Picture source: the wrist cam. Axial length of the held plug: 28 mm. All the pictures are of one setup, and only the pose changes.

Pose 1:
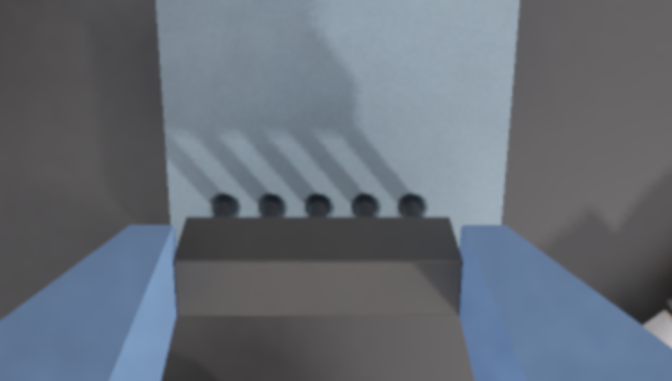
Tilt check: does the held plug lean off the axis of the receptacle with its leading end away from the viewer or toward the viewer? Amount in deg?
0°

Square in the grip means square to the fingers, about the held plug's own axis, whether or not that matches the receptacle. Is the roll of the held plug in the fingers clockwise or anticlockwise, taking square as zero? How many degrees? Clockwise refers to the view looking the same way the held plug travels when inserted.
0°

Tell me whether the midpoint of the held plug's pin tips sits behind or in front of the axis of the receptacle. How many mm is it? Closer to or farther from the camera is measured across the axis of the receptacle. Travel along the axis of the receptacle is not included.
0.0 mm

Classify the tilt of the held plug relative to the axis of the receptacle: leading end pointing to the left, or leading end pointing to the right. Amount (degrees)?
0°

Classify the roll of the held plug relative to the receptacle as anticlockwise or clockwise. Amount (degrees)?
0°
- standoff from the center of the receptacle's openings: 1.1 mm

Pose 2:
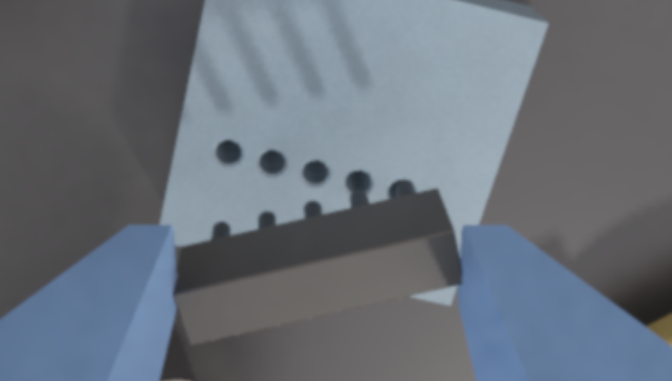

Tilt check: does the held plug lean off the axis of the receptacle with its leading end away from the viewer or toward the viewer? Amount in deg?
toward, 1°

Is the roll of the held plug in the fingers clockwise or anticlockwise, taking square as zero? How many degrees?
anticlockwise, 13°

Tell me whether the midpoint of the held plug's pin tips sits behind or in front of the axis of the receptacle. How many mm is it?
behind, 2.1 mm

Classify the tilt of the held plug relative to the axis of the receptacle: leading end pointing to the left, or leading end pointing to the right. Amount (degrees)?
left, 2°

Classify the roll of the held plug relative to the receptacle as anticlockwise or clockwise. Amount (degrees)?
anticlockwise, 27°
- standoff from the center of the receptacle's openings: 10.8 mm

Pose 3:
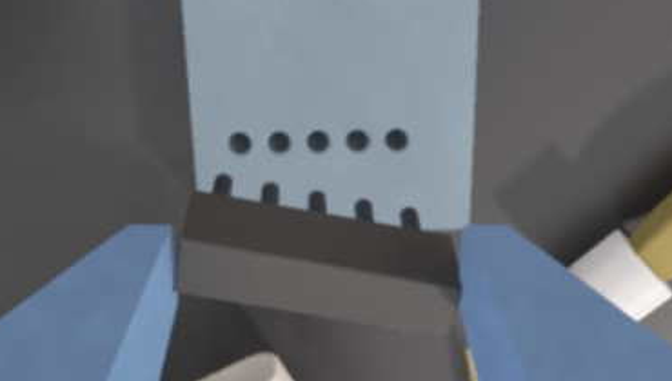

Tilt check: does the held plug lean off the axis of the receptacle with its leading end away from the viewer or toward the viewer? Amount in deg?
toward, 5°

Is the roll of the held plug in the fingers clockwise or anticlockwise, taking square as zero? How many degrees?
clockwise, 12°

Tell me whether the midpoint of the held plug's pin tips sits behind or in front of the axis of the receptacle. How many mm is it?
in front, 2.3 mm

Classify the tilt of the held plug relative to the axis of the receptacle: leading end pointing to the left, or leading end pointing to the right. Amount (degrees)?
0°

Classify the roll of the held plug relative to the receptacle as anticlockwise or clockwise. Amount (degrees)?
clockwise, 13°
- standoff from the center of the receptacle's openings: 33.8 mm

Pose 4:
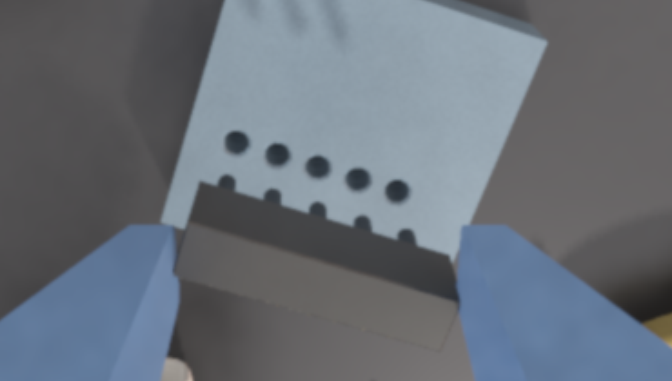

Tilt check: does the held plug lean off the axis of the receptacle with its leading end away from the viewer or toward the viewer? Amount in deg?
0°

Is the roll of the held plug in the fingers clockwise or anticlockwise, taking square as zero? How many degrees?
clockwise, 18°

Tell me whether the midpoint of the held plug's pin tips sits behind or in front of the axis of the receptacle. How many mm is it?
behind, 0.1 mm

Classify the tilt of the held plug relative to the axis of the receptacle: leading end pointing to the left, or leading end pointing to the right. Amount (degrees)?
0°

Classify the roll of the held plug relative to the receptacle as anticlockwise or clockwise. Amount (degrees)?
0°
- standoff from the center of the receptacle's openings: 19.1 mm

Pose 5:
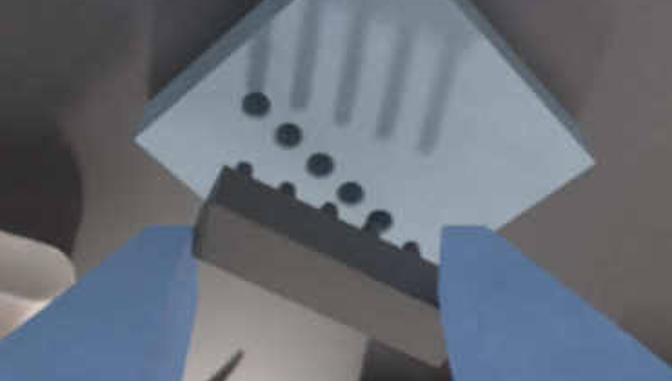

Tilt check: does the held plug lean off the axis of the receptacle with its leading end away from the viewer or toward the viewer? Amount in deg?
away, 10°

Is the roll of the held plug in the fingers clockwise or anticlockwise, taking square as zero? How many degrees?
clockwise, 27°

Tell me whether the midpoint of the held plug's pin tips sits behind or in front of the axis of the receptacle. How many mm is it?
behind, 4.0 mm

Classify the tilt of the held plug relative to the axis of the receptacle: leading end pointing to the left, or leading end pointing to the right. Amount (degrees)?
left, 1°

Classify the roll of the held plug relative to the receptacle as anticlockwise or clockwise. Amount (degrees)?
anticlockwise, 20°
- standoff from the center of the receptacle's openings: 8.0 mm

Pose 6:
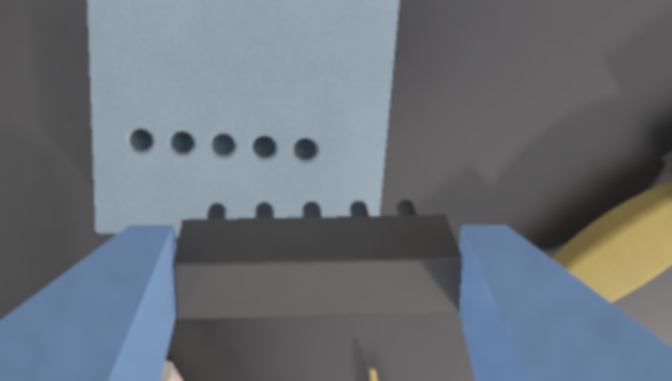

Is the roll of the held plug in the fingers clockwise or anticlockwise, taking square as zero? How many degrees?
0°

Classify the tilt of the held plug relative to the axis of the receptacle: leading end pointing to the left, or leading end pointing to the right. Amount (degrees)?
left, 3°

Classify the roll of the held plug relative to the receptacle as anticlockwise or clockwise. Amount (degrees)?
anticlockwise, 3°
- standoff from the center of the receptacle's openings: 25.7 mm
